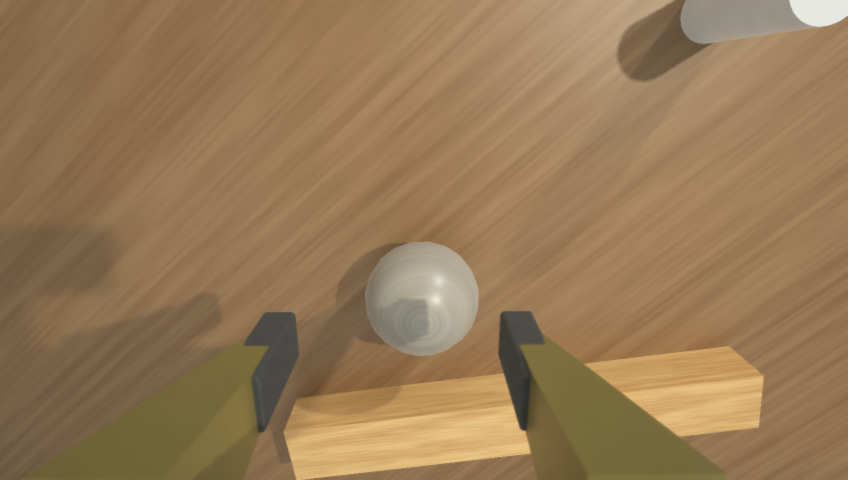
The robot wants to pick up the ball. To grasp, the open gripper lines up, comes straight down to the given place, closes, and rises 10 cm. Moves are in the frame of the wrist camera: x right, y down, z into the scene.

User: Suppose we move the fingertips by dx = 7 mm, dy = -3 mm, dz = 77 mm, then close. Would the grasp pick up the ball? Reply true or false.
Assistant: true
